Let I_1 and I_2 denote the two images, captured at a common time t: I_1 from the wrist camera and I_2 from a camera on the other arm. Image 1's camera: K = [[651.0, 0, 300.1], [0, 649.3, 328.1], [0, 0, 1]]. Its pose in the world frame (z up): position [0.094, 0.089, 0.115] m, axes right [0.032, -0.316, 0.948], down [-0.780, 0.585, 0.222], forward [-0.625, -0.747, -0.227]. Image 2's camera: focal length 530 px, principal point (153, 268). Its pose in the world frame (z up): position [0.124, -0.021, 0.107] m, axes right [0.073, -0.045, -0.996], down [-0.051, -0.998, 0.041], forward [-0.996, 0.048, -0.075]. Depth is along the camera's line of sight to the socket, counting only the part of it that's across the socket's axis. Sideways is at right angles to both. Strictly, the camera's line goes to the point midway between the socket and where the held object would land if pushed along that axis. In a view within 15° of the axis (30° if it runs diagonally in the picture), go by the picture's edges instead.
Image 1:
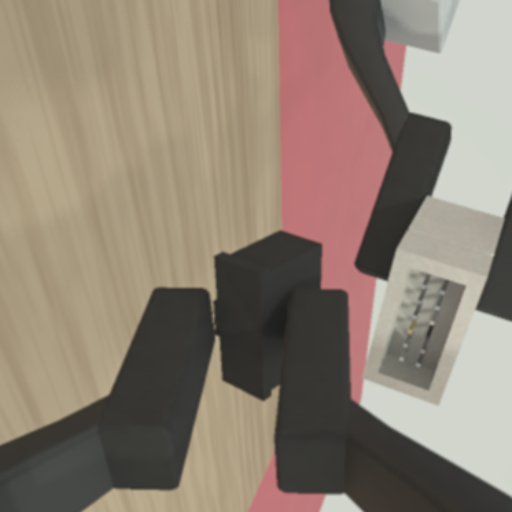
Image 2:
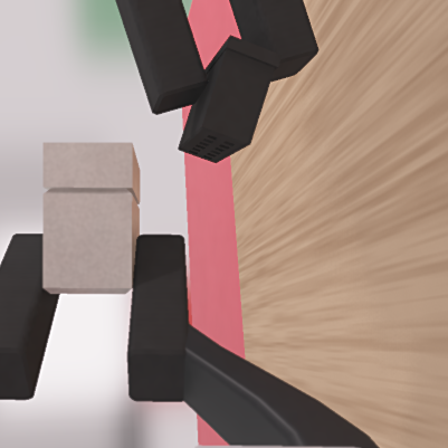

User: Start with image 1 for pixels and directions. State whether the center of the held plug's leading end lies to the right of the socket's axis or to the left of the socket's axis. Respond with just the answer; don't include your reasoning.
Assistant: left
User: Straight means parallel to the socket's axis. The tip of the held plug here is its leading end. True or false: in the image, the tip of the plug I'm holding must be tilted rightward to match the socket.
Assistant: False
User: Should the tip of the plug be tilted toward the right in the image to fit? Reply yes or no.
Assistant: no
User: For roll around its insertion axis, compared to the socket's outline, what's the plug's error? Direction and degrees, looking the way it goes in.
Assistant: Counterclockwise 9°
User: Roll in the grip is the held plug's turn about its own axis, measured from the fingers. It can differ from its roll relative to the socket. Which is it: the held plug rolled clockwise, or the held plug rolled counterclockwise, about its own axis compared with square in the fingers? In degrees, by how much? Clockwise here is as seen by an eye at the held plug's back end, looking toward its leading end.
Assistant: 2° clockwise
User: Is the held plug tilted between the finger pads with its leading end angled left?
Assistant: no
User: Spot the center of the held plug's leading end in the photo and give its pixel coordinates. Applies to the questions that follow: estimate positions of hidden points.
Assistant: (301, 294)
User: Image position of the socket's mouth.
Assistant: (419, 332)
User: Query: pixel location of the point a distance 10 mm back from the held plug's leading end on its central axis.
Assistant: (262, 317)
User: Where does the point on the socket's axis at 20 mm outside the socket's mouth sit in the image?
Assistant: (388, 406)
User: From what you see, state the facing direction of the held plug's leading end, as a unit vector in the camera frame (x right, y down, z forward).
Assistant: [0.62, -0.41, 0.67]
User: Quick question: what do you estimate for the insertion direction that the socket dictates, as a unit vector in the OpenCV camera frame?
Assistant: [0.36, -0.52, 0.78]
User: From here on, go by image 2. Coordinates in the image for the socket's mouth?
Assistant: (98, 158)
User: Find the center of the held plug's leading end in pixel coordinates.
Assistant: (209, 148)
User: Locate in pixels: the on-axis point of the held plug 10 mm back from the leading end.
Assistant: (226, 95)
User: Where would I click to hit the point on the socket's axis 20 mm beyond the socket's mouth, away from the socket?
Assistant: (98, 47)
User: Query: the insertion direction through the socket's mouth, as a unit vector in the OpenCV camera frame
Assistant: [-0.01, 1.00, 0.02]
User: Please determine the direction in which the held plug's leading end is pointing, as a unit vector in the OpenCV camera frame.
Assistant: [-0.30, 0.95, 0.01]
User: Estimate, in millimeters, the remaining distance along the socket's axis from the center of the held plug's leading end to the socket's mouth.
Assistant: 1.7 mm
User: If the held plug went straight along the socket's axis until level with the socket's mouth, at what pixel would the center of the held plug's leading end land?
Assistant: (209, 157)
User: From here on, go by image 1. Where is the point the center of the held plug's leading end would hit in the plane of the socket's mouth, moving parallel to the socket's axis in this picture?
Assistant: (304, 289)
